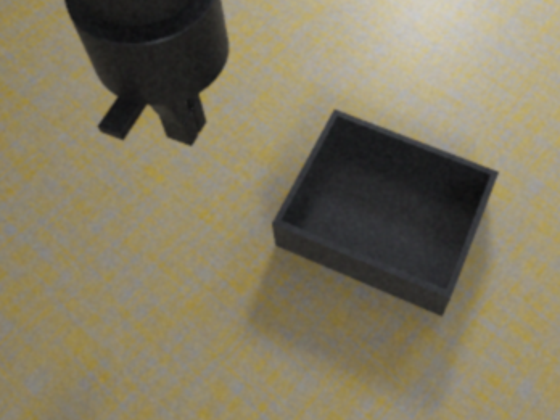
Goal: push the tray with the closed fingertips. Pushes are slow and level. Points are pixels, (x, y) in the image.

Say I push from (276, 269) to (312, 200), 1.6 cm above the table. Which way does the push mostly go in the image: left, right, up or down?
up

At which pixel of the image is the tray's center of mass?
(385, 212)

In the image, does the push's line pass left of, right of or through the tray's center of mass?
Left of it

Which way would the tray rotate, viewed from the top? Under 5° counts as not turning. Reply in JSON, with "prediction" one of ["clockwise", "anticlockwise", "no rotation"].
{"prediction": "clockwise"}
